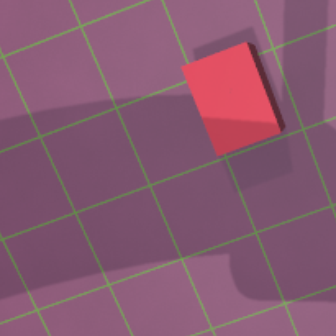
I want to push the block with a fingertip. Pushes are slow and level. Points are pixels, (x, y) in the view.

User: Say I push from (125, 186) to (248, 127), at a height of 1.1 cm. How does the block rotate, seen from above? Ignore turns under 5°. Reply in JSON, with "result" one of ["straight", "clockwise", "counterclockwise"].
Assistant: {"result": "counterclockwise"}
